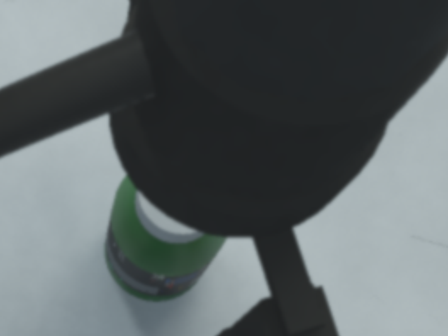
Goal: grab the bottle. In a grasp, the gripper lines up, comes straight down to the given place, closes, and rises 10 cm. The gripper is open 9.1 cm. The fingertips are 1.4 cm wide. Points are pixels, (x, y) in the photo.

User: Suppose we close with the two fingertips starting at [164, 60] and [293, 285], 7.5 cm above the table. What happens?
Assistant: It slips out as the fingers close.
